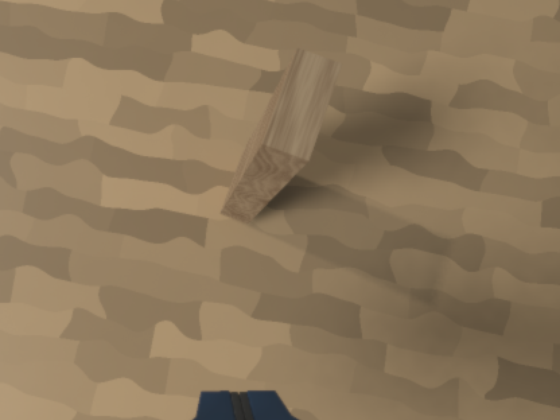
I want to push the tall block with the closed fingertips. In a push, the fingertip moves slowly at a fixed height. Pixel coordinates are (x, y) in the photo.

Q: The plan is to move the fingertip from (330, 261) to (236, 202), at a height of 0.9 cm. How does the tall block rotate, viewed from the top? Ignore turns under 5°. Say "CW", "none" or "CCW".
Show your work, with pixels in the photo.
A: In the photo, it goes mostly left.
The center of mass is at (266, 156). Projected to the push's height, it's at (248, 182).
The push's line passes below the center of mass.
Pushing left, below the center of mass, turns it clockwise.
Answer: CW
